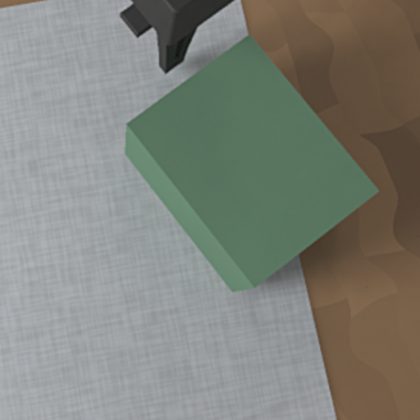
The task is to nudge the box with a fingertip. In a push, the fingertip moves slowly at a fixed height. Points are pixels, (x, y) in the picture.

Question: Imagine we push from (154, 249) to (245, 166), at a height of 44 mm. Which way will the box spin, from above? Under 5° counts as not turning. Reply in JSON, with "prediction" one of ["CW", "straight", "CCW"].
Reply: {"prediction": "straight"}
